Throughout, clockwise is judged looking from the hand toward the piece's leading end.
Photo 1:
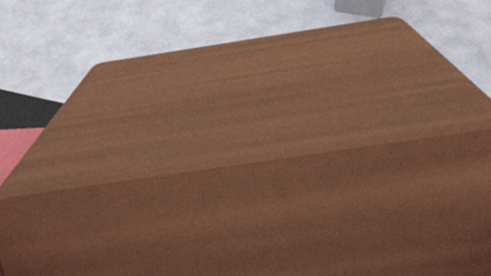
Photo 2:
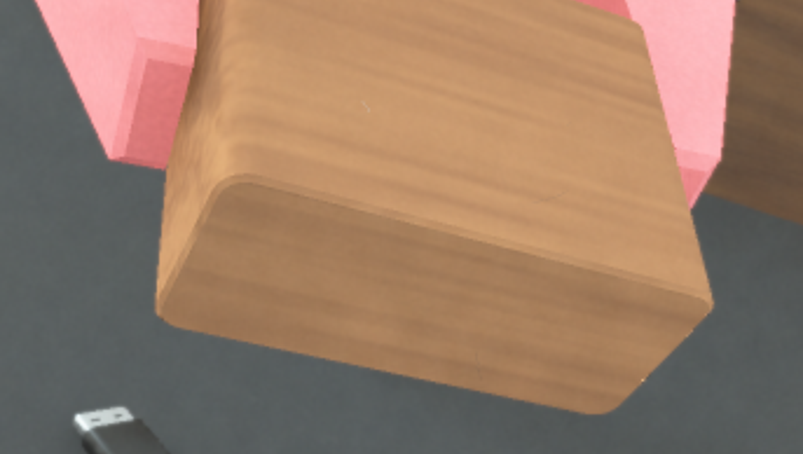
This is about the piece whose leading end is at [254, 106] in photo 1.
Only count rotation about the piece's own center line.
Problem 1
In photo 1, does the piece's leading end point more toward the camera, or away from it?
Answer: away
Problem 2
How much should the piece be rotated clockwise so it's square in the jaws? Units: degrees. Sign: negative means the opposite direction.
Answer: +6
